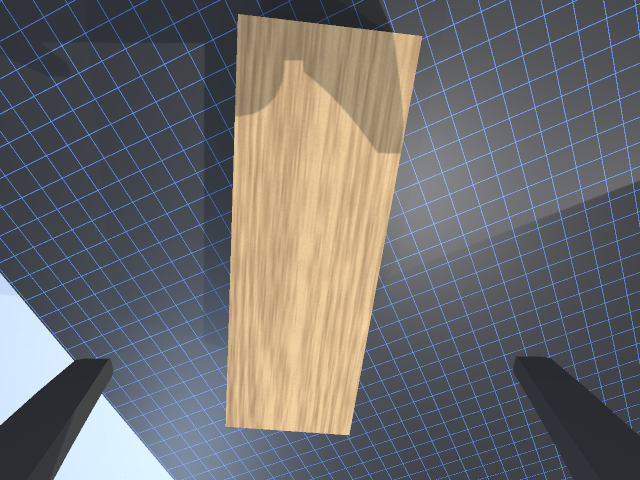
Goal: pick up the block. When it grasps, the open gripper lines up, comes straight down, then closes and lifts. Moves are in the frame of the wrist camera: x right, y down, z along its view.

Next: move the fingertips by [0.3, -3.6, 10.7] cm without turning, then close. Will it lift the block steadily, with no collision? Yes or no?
Yes

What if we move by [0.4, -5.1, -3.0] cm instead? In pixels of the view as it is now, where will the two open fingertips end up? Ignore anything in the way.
[56, 110] and [612, 111]

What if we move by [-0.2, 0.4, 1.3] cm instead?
[128, 364] and [486, 363]

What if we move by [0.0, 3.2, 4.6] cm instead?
[175, 421] and [455, 420]

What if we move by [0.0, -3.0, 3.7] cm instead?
[165, 238] and [464, 238]

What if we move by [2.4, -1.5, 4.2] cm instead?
[245, 283] and [533, 282]

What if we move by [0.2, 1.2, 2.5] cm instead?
[159, 381] and [484, 379]

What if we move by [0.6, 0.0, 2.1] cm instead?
[167, 344] and [504, 343]

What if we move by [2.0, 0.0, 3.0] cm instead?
[223, 337] and [536, 336]
